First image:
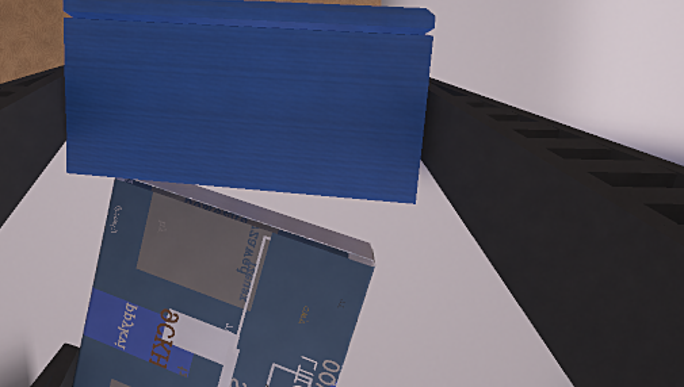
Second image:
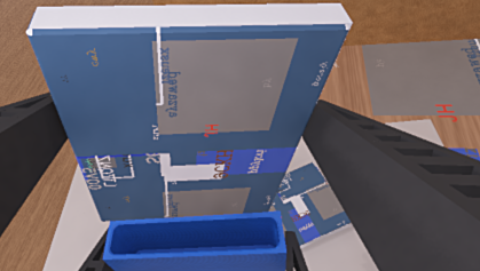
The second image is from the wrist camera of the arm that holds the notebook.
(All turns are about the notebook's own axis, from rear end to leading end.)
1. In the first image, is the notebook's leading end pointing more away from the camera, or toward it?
Toward
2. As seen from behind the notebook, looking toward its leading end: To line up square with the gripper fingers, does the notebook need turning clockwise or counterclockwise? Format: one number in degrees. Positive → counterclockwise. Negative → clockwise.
-5.2
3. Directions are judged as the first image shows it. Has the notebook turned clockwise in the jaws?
Yes
